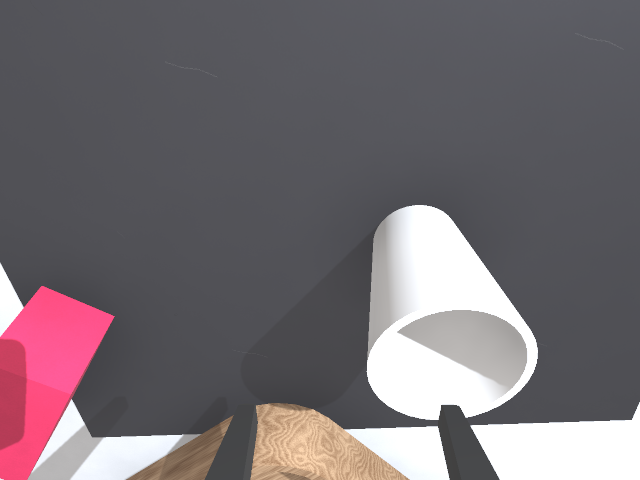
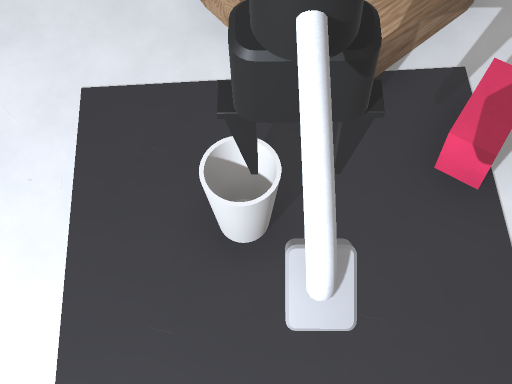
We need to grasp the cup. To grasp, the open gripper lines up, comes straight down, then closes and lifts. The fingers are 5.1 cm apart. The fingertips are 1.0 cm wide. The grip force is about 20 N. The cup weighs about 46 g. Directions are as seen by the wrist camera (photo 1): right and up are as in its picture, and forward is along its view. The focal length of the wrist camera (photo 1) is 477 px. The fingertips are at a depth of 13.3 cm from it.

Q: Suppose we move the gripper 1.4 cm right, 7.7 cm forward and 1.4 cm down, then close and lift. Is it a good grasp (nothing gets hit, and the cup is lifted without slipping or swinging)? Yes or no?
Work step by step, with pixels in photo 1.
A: Open fingertips: (310, 379) and (426, 380)
Their height above the table: 6.3 cm
Way in: a finger hits the cup at (436, 415).
Answer: No
